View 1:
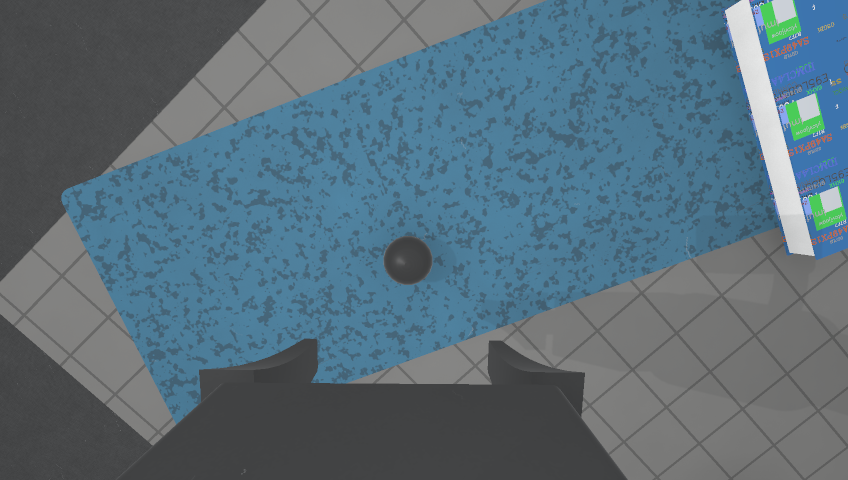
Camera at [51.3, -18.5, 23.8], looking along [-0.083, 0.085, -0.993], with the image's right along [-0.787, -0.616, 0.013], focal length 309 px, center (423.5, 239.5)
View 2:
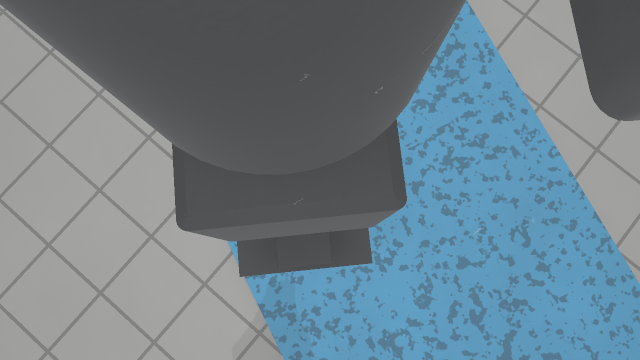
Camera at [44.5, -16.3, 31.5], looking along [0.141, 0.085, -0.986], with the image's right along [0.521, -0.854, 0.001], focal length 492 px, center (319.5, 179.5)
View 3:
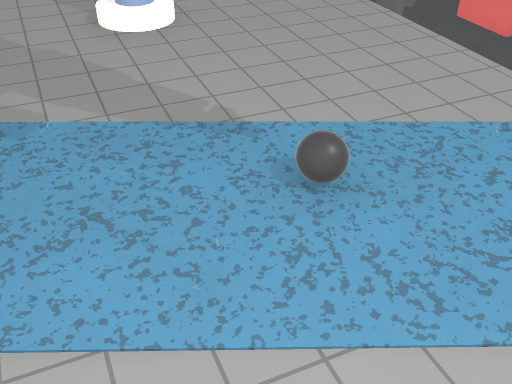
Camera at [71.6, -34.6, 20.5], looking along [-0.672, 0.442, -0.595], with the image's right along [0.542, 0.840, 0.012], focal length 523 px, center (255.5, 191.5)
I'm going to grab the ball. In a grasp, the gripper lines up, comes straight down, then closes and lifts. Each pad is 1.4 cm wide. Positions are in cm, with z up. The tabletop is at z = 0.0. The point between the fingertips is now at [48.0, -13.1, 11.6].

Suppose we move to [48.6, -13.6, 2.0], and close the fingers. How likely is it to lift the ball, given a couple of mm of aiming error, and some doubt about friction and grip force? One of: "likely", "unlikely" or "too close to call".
too close to call

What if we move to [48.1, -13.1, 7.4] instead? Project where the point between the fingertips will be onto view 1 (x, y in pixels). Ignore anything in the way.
[405, 316]

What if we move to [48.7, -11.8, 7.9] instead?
[381, 333]

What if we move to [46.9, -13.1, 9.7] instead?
[423, 349]

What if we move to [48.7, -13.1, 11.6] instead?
[389, 345]
